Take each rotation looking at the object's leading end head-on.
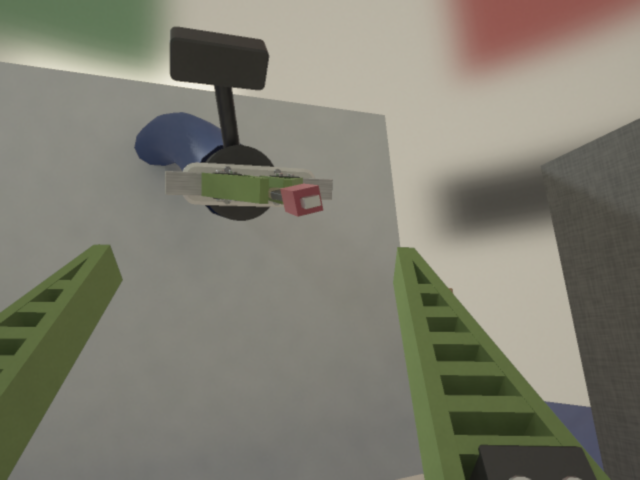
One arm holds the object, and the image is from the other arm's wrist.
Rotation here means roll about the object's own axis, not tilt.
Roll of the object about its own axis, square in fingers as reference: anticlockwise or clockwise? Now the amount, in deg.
anticlockwise, 15°
